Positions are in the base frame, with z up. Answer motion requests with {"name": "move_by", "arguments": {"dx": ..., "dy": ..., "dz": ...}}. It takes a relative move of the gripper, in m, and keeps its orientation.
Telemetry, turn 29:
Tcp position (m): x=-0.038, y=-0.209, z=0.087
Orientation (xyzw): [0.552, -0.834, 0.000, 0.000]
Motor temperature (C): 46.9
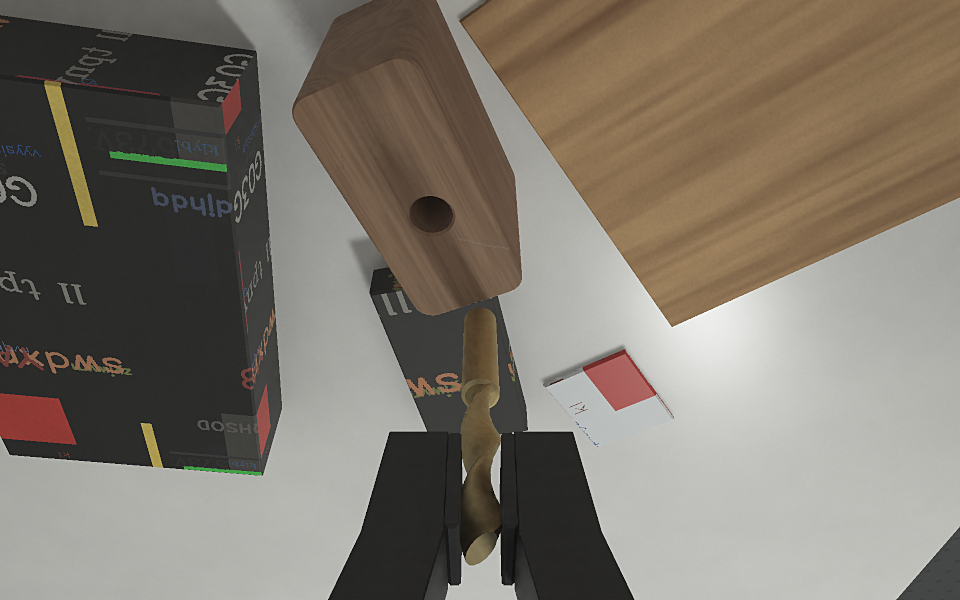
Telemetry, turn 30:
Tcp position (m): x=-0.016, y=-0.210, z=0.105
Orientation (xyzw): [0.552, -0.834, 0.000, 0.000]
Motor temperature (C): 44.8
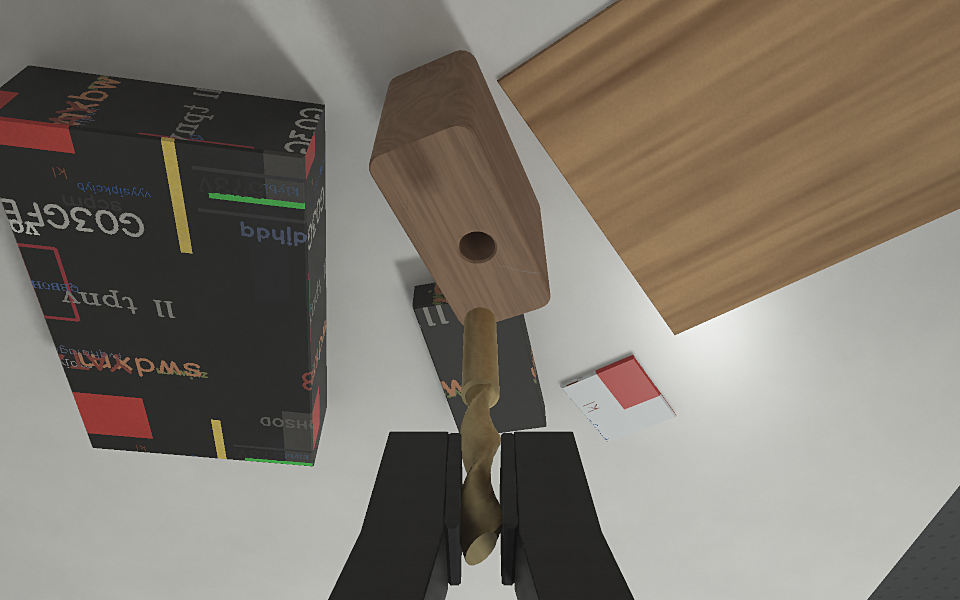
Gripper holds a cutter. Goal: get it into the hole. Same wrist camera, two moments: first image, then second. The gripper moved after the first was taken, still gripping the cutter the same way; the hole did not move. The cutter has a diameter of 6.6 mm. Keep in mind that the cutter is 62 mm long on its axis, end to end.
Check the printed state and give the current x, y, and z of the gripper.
x=-0.016, y=-0.210, z=0.105

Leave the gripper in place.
{"name": "move_by", "arguments": {"dx": 0.000, "dy": 0.000, "dz": 0.000}}

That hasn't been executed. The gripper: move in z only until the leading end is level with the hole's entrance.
{"name": "move_by", "arguments": {"dx": 0.000, "dy": 0.000, "dz": -0.021}}

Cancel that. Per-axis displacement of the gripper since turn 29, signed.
x=0.022, y=-0.001, z=0.018
